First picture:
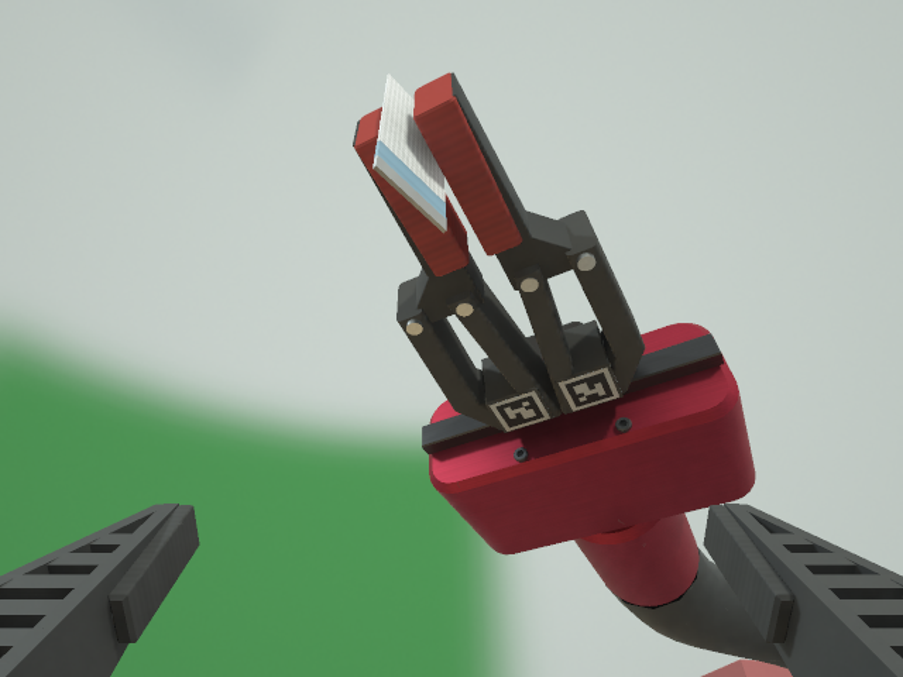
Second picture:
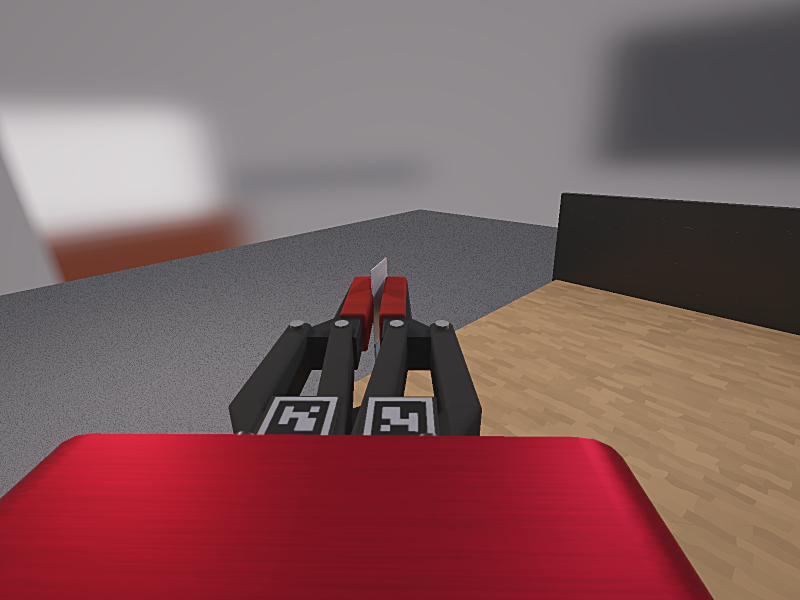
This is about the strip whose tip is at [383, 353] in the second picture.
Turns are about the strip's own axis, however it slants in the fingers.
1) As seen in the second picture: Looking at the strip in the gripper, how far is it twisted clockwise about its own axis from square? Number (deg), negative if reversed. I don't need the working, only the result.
+16
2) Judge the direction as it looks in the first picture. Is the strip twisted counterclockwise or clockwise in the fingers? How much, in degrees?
counterclockwise, 16 deg
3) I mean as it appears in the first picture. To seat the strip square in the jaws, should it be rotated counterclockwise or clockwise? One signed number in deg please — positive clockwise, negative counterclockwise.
+16
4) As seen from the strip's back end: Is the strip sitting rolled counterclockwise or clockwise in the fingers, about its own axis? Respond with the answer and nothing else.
clockwise
